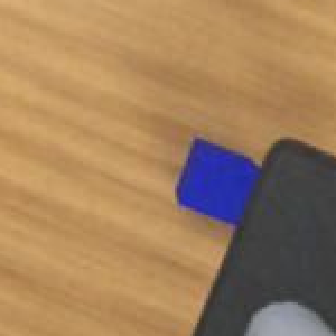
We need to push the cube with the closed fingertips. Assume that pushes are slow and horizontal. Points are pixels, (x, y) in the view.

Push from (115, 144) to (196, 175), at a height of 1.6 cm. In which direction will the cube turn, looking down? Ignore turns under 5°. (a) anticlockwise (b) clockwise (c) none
c

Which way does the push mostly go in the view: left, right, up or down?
right
